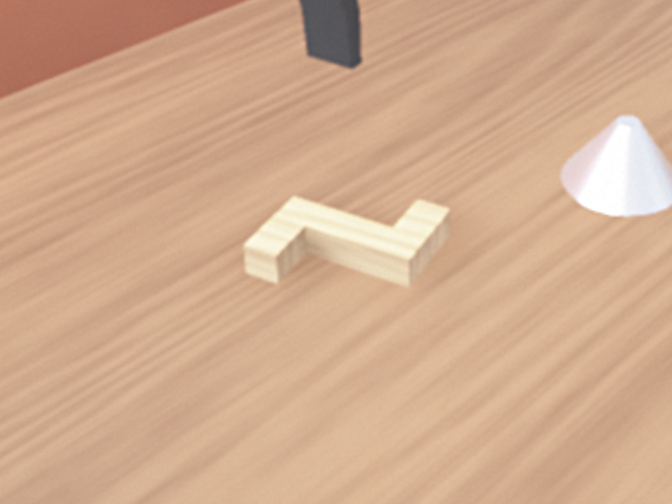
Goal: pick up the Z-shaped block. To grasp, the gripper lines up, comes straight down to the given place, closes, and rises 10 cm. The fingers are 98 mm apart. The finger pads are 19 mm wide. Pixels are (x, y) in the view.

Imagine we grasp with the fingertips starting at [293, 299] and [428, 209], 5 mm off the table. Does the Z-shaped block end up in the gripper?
Yes.
